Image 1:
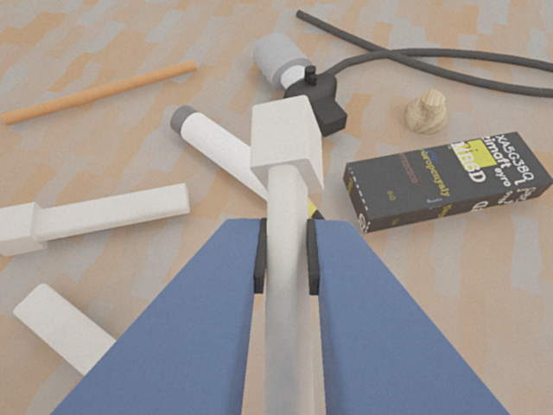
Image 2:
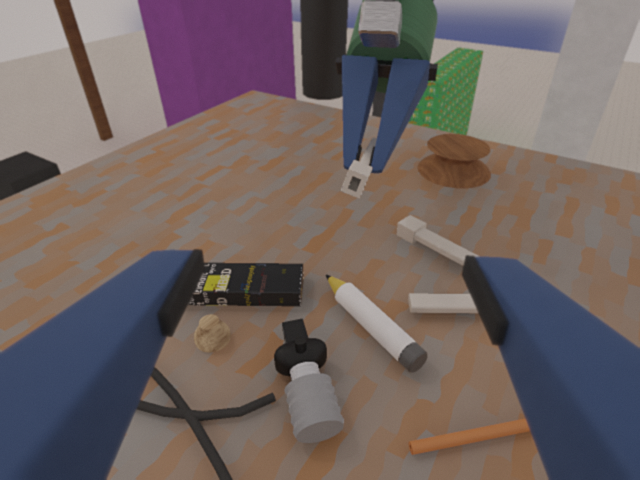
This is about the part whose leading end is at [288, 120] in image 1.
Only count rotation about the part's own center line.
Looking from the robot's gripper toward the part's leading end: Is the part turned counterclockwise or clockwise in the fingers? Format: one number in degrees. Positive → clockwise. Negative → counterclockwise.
-17
